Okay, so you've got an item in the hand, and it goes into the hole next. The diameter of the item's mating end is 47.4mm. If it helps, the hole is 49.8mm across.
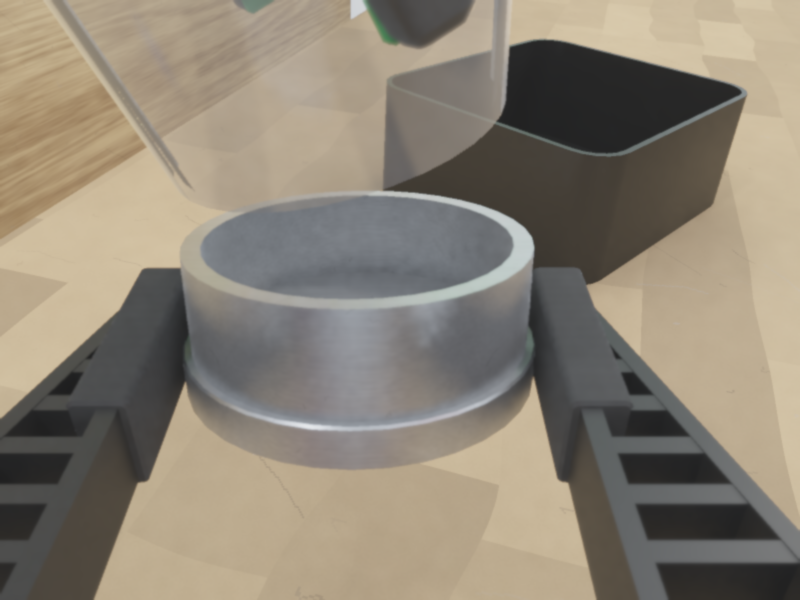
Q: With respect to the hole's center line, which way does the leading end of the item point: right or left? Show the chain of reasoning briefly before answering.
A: Leading end at [337, 126]
10 mm back along its center line: [317, 56]
If it were straight, that would be at [334, 51]
The difference has a component of 16.9 px left
At about 7.48 px/mm, that's 16.9 / 7.48 = 2.3 mm
Its tail end leans asin(2.3 / 10) = 13° that way, so its leading end points right
Answer: Right
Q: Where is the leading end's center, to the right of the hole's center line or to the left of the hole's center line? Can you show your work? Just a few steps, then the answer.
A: Leading end at [337, 126], hole at [358, 237]
Gap along the axis ≈ 19.2 mm
Pushed straight in, it lands at [341, 254]
Its miss has a component of 17.6 px left
Scale that way ≈ 6.41 px/mm
Offset = 17.6 / 6.41 = 2.7 mm
Answer: Left
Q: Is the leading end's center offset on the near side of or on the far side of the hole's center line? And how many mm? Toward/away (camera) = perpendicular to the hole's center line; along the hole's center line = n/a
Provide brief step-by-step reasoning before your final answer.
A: Leading end at [337, 126], hole at [358, 237]
Gap along the axis ≈ 19.2 mm
Pushed straight in, it lands at [341, 254]
Its miss has a component of 17.0 px to the near side
Scale that way ≈ 2.15 px/mm
Offset = 17.0 / 2.15 = 7.9 mm
Answer: 7.9 mm to the near side
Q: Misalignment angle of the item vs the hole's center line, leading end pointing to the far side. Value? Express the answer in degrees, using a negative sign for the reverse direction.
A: 10
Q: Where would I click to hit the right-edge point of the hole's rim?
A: [510, 233]
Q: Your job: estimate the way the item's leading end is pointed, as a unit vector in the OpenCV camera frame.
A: [0.21, 0.80, 0.56]
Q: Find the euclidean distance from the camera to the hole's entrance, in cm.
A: 11.9 cm
